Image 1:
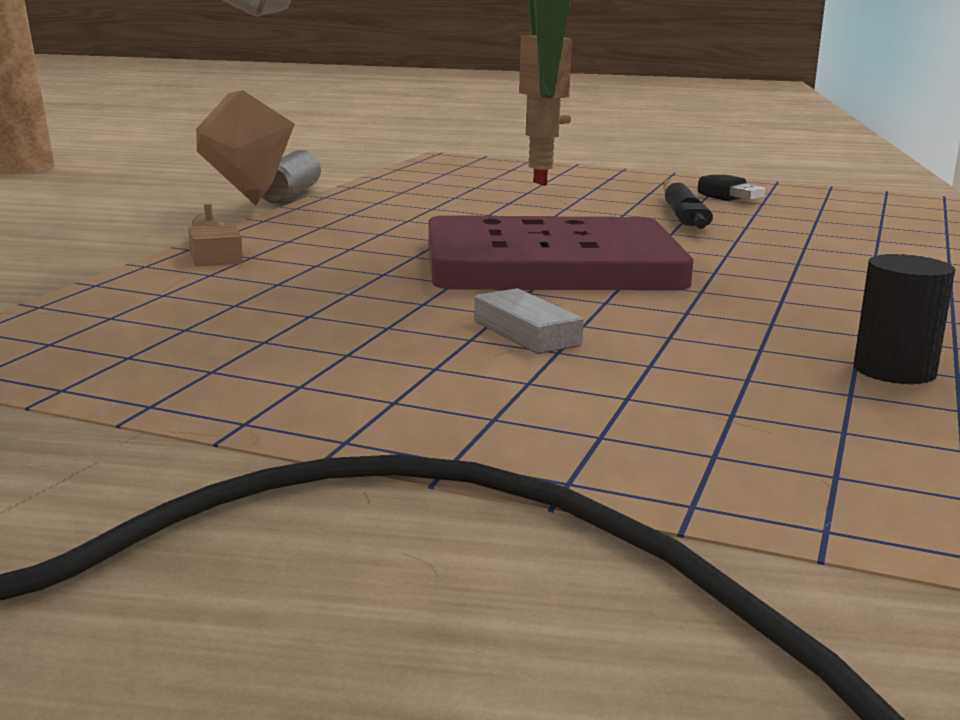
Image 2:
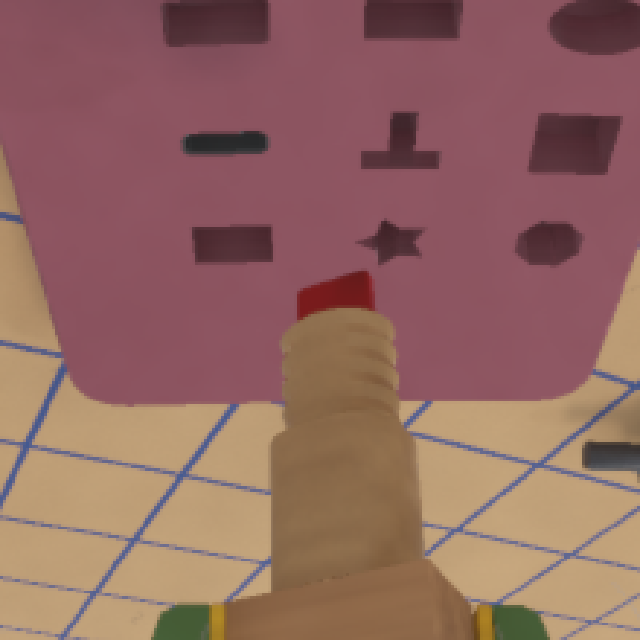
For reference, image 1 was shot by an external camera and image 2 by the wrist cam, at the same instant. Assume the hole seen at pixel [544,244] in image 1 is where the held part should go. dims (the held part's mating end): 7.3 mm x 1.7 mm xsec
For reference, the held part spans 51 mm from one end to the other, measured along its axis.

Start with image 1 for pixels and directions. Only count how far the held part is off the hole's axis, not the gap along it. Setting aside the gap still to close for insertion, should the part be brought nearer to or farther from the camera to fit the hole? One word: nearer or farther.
nearer

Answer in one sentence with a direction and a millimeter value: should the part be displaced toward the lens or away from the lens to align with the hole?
It should be displaced 9.9 mm toward the lens.

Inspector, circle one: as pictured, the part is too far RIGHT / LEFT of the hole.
Left
